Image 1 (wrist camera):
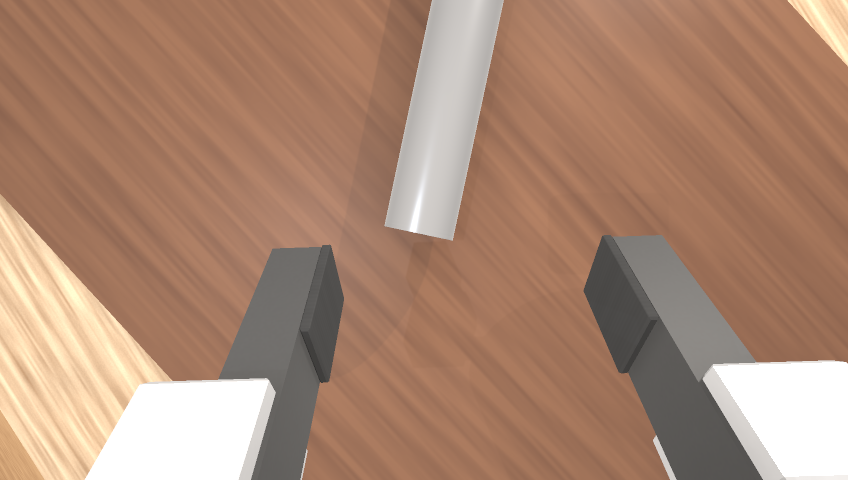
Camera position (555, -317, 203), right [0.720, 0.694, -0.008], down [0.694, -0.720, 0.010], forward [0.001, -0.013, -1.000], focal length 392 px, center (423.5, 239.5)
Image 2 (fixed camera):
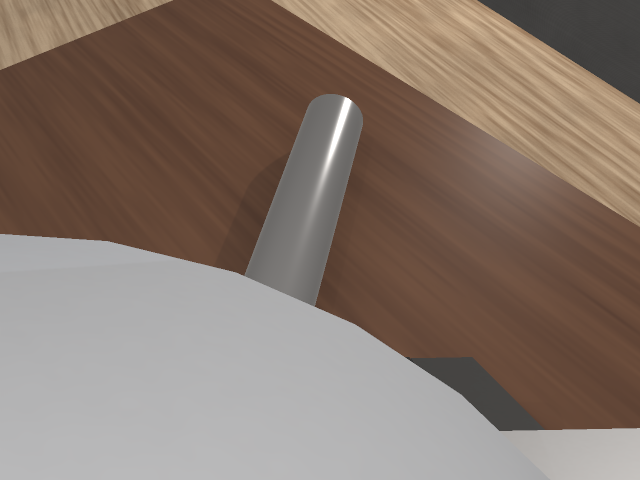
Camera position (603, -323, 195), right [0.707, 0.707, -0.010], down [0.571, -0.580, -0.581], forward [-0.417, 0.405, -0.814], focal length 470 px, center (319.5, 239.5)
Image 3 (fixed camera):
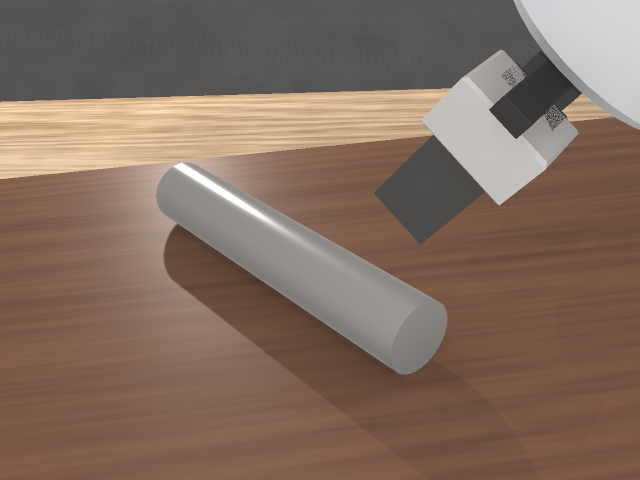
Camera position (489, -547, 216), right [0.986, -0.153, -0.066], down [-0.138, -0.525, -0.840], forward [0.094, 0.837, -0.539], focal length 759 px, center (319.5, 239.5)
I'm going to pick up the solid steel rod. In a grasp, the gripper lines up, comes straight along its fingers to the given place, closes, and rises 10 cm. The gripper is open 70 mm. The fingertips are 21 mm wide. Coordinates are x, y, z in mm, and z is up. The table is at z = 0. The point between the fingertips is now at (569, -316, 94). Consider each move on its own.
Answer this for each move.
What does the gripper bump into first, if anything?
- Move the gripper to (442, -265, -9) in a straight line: The solid steel rod
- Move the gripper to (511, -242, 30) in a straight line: Nothing
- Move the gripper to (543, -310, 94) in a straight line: Nothing
